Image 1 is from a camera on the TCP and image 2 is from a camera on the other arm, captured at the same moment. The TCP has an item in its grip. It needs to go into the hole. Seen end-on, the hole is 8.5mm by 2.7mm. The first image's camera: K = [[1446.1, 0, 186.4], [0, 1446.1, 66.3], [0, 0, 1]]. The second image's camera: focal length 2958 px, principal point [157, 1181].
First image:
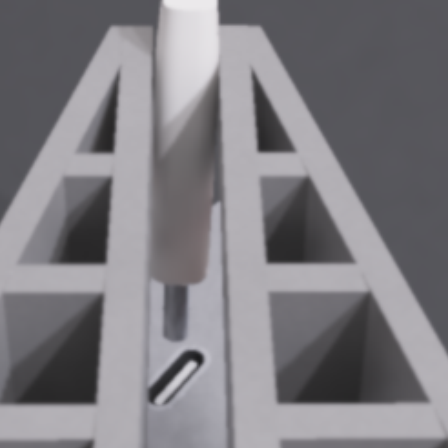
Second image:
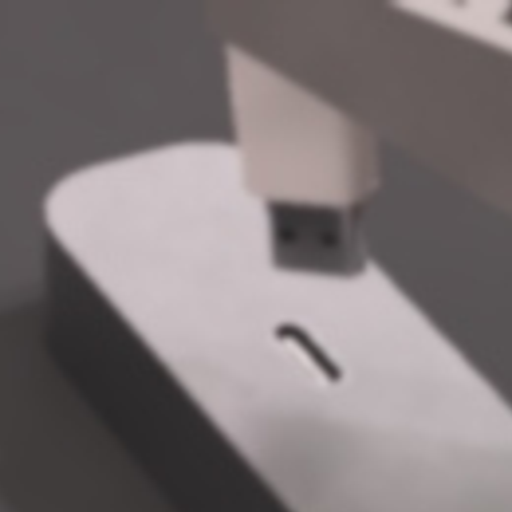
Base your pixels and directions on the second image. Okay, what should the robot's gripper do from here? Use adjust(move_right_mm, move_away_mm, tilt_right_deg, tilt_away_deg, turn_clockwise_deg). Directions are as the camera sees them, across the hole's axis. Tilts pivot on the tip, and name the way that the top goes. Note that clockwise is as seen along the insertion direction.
adjust(0.0, 0.0, 12, -7, 35)
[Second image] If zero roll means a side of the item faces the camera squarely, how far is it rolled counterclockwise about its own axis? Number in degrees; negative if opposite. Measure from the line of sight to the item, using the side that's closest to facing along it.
-27
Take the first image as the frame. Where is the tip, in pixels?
[175, 320]
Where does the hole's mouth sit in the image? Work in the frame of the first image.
[175, 377]
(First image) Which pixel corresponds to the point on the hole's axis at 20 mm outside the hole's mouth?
[174, 231]
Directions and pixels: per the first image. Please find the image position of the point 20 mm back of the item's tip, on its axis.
[183, 136]
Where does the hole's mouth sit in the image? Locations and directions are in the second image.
[308, 353]
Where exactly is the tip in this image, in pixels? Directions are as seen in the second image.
[318, 269]
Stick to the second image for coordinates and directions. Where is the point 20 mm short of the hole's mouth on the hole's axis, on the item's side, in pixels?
[335, 138]
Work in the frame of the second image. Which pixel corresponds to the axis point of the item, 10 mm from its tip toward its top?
[307, 150]
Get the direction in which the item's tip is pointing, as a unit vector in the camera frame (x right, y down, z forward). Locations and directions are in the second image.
[0.13, 0.72, 0.69]
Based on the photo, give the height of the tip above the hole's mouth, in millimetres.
8
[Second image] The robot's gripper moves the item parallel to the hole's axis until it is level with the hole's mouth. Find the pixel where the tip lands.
[308, 353]
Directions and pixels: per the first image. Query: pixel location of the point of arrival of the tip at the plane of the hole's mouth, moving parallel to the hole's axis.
[176, 377]
